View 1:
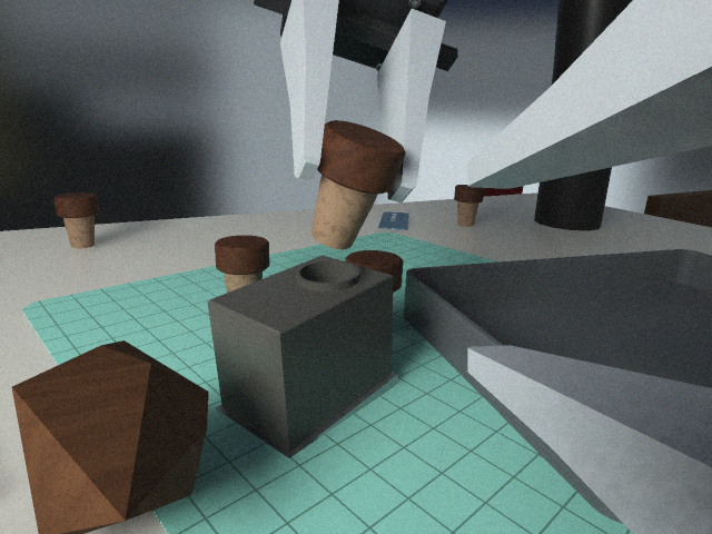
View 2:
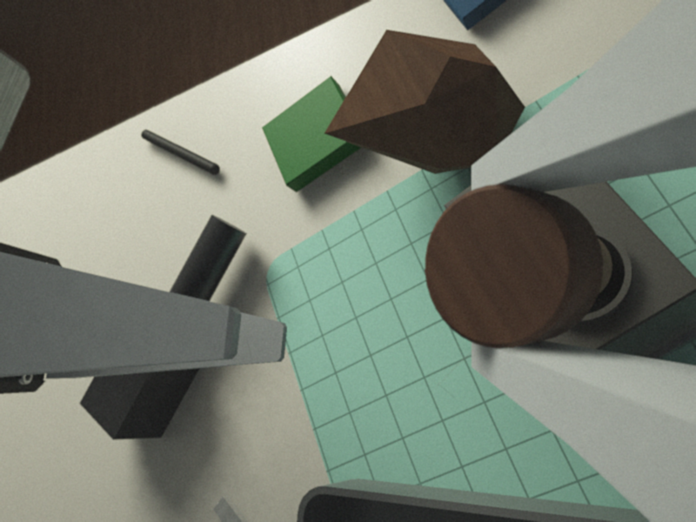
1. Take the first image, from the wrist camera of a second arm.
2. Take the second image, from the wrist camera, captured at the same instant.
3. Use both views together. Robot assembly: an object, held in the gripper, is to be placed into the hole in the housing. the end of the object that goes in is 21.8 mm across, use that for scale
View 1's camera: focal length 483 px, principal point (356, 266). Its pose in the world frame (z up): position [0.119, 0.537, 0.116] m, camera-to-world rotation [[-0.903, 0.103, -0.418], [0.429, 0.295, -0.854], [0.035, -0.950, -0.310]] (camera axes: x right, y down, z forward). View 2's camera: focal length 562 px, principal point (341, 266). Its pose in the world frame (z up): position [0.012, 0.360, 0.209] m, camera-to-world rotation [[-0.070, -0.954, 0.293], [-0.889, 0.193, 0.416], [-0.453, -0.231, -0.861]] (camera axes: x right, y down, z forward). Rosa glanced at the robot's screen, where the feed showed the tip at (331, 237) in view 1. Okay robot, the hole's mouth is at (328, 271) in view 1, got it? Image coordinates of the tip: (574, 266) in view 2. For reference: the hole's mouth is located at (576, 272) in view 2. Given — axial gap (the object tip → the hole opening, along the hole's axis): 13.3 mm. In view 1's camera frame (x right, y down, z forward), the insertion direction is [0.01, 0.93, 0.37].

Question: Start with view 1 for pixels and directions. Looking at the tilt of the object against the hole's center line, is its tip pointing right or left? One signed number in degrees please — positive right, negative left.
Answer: -18
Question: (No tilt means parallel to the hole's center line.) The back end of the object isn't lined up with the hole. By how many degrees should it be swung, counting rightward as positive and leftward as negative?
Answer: -18°
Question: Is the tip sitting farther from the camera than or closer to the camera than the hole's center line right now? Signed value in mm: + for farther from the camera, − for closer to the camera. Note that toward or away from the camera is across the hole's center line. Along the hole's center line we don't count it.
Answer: 1.8
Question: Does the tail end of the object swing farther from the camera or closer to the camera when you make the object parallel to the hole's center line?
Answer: Farther
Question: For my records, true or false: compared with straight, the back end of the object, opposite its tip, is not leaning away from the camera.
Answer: True
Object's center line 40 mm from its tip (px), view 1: (364, 141)
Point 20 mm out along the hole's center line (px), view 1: (326, 223)
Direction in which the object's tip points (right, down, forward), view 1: [-0.31, 0.83, 0.47]
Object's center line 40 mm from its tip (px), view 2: (496, 266)
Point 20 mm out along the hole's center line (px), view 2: (564, 248)
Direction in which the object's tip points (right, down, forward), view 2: [0.67, 0.00, 0.74]
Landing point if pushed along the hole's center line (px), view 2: (582, 281)
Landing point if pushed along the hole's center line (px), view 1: (333, 269)
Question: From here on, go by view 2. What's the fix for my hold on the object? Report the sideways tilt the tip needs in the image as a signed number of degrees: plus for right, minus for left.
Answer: -18°
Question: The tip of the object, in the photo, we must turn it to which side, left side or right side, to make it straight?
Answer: left
